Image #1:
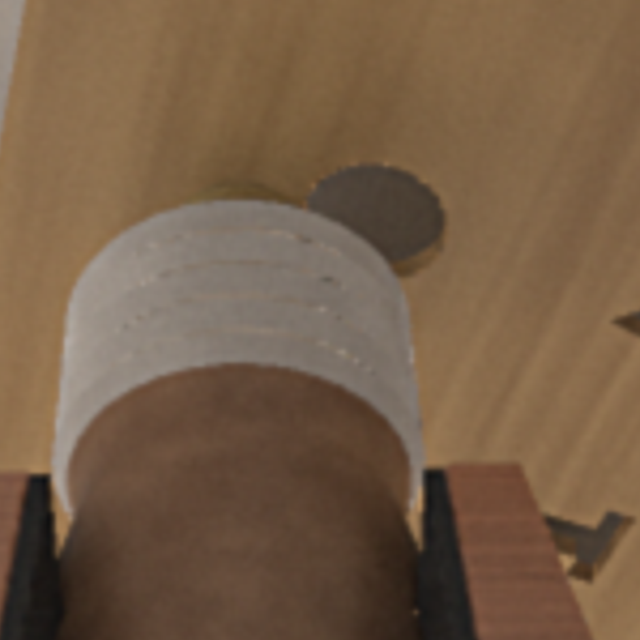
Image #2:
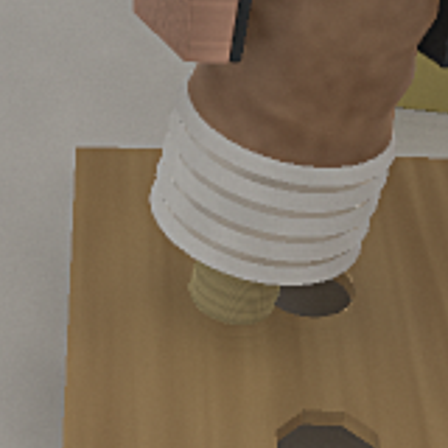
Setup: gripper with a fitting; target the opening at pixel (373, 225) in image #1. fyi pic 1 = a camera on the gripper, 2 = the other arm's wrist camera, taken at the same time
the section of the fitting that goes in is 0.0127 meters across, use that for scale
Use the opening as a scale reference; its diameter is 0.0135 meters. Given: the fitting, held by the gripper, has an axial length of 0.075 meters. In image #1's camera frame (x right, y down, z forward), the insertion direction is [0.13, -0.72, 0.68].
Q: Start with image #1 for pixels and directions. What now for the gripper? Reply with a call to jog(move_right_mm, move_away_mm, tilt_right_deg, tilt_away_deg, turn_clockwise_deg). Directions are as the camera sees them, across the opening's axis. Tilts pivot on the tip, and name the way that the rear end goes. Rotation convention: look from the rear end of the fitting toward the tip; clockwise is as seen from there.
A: jog(12.3, -3.3, -9, 1, 0)
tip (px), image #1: (238, 232)
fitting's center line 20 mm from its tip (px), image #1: (239, 377)
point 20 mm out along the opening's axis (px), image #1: (350, 369)
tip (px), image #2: (230, 298)
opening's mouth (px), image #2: (308, 286)
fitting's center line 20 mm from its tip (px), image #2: (265, 187)
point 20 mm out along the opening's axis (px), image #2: (325, 177)
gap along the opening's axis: 1 mm
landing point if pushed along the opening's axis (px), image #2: (229, 304)
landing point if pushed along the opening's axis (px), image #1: (240, 224)
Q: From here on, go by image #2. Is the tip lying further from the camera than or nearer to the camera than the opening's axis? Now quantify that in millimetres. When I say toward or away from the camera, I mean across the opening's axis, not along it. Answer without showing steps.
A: nearer, 6 mm
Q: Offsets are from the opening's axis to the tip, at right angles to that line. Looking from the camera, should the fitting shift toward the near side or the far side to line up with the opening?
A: Far side
